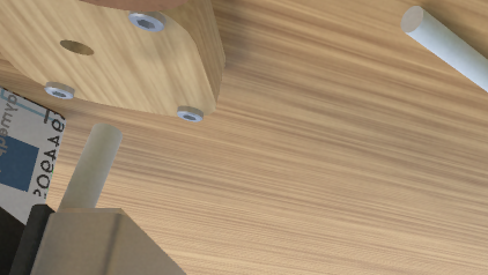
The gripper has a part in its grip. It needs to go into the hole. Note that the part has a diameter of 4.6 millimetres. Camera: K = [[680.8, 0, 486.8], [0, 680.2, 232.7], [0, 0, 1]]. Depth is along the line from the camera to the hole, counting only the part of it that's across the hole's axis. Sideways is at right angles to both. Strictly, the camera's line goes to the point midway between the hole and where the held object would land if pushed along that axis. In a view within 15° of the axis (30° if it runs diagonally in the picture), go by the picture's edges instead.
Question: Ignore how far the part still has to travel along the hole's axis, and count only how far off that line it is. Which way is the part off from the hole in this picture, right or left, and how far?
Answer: Right, 7.1 mm
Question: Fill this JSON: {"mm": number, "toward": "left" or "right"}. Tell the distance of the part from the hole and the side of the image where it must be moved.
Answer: {"mm": 7.1, "toward": "left"}
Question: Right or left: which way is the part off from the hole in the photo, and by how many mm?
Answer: Right, 7.1 mm
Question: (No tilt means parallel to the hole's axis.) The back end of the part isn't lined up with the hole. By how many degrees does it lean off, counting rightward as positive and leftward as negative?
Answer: -7°
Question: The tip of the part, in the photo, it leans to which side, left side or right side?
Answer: right
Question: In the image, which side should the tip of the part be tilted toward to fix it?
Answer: Left
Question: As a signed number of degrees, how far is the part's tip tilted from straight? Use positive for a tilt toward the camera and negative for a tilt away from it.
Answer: -20°
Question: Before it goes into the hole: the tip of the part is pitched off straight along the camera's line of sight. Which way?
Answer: Away from the lens
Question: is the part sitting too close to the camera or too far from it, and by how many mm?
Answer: too far from the camera, 2.4 mm
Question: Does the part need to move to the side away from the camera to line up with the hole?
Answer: No
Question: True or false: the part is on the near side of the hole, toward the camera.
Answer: False
